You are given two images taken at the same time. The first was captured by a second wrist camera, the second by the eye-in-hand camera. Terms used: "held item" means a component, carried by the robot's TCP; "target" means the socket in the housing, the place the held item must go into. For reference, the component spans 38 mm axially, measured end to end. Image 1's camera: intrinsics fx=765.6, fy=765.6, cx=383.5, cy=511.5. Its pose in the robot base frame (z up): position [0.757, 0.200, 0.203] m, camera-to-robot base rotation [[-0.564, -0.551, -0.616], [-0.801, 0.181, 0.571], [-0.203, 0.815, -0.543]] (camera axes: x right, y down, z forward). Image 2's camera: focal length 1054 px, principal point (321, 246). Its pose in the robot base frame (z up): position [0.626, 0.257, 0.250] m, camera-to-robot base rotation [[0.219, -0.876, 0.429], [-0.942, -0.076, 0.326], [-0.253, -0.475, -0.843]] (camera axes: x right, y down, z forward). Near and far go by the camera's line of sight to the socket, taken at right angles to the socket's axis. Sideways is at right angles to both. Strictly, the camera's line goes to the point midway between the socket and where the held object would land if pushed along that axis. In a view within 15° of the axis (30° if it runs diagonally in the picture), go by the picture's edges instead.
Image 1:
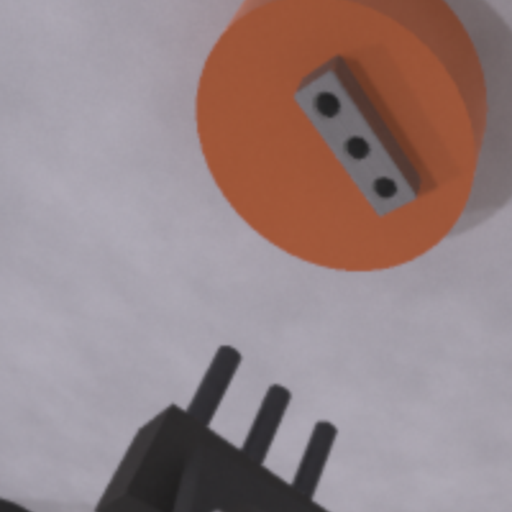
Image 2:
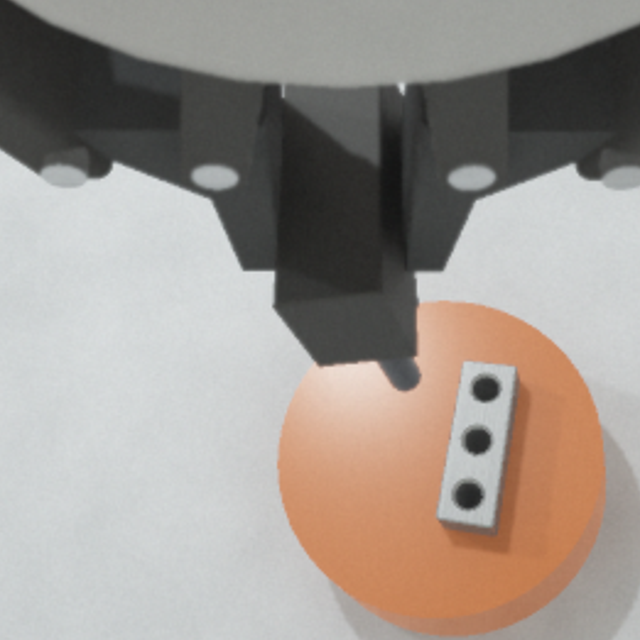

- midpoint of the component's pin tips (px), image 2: (404, 303)

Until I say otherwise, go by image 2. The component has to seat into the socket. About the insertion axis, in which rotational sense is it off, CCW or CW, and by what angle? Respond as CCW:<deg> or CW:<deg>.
CCW:12

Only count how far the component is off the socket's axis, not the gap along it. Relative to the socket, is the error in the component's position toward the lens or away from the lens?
Toward the lens

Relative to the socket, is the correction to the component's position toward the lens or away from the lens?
Away from the lens
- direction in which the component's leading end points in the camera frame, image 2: [0.30, 0.49, 0.82]
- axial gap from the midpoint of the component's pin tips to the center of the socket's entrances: 77 mm

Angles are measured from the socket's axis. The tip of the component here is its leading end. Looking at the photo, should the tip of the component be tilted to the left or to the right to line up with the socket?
To the left.
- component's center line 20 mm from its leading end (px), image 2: (368, 238)
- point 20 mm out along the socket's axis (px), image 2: (464, 407)
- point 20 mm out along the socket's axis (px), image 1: (337, 198)

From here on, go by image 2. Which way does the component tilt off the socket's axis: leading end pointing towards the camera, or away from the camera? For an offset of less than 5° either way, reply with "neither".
neither

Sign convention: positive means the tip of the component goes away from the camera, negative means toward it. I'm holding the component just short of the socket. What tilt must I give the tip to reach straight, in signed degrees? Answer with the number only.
2
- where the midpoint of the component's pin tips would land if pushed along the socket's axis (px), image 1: (365, 165)
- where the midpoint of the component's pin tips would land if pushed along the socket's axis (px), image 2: (471, 458)
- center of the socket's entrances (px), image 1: (357, 150)
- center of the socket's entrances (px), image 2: (477, 439)
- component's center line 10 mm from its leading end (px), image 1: (262, 432)
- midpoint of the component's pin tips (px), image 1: (279, 392)
